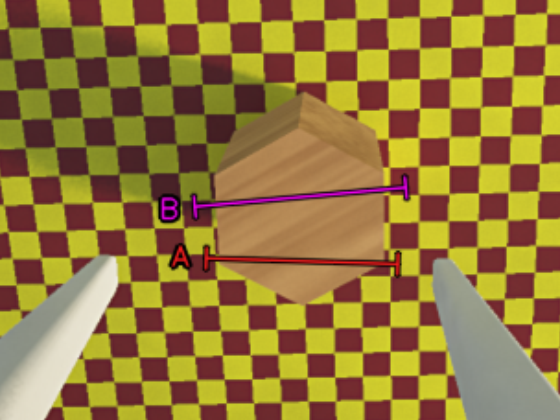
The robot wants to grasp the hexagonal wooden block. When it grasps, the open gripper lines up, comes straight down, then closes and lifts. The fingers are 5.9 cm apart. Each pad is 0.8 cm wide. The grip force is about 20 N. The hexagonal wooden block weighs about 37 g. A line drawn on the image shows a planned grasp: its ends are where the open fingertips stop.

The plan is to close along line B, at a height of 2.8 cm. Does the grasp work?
Yes
